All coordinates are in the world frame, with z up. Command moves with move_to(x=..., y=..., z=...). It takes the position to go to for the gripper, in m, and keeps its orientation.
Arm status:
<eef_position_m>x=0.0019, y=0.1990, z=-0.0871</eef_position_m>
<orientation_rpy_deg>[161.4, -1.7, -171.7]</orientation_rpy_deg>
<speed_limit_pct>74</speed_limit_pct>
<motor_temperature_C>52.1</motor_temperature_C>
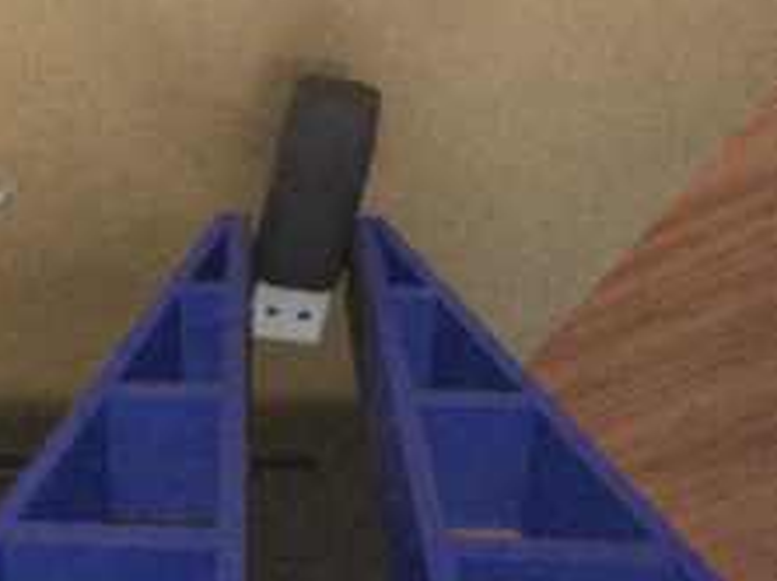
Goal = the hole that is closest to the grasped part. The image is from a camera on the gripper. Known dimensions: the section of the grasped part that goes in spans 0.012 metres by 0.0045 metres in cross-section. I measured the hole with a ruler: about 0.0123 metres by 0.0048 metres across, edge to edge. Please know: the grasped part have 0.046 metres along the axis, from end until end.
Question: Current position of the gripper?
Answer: x=0.0019, y=0.1990, z=-0.0871
